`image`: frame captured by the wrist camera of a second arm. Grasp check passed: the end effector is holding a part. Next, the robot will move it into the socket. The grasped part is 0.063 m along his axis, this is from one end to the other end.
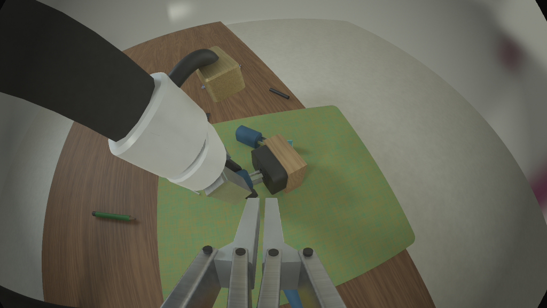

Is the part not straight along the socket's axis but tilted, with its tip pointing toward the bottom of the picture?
Yes

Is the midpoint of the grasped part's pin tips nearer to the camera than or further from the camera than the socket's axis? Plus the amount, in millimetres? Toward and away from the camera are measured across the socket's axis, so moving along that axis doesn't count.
Can't tell exactly from this view: somewhere between 4.0 mm nearer and 20.0 mm further. I'd look again from closer, or from another side.

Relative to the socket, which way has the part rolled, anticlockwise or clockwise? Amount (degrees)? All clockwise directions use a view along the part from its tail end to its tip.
Can't tell exactly from this view: probably between 12° clockwise and 28° anticlockwise. I'd look again from closer, or from another side.
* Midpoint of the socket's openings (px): (263, 173)
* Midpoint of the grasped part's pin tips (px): (261, 174)
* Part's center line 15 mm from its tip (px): (251, 178)
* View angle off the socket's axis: 75°
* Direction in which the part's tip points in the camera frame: [0.90, -0.33, 0.27]
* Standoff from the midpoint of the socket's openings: 3.3 mm
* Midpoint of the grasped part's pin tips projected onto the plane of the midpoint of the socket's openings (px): (263, 173)
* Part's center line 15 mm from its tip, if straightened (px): (251, 179)
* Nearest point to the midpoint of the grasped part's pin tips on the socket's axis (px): (261, 174)
